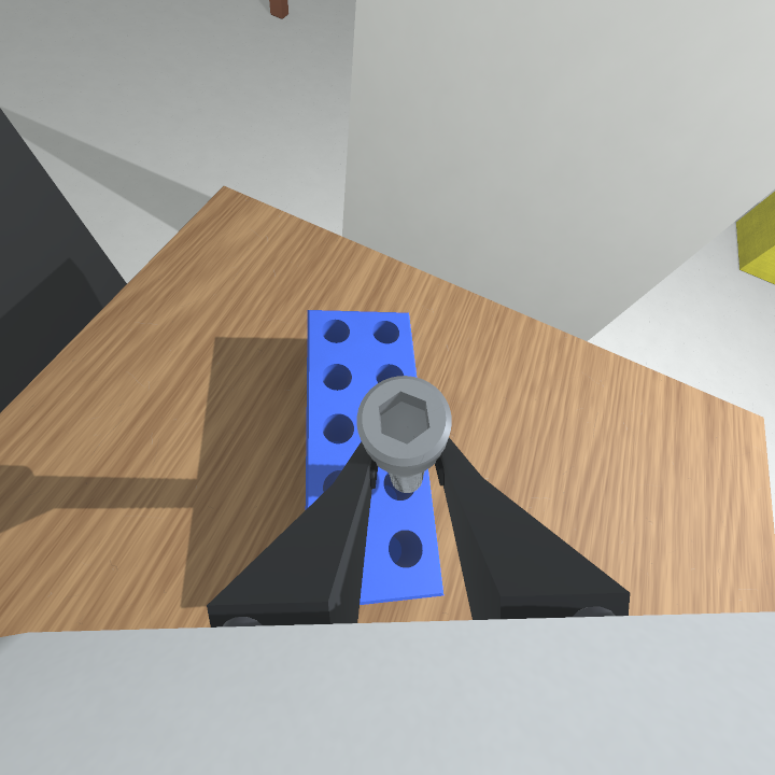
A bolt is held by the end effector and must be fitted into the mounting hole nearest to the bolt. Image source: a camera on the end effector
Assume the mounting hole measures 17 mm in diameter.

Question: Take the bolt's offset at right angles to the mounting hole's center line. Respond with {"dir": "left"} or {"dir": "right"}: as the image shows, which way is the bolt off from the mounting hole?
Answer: {"dir": "right"}

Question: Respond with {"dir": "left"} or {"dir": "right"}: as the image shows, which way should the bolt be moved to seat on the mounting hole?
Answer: {"dir": "left"}

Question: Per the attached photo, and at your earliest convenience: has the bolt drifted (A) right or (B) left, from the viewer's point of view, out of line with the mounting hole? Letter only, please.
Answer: A

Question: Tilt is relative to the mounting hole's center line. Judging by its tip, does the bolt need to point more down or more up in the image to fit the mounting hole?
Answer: down

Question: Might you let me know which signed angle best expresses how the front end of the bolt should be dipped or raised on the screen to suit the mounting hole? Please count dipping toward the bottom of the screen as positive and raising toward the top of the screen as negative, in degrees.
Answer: +2°

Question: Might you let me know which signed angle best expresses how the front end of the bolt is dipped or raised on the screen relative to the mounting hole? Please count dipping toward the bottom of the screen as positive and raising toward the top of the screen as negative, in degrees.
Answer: -2°

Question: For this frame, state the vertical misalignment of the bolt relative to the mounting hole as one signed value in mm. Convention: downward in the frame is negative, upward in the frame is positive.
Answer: +1 mm

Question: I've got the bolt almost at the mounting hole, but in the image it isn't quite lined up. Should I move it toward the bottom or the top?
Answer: bottom

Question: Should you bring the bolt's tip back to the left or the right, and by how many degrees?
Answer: The left, 12°

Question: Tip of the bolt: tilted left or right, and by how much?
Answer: Right by 12°

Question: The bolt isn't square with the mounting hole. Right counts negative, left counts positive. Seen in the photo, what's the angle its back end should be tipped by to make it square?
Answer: -12°
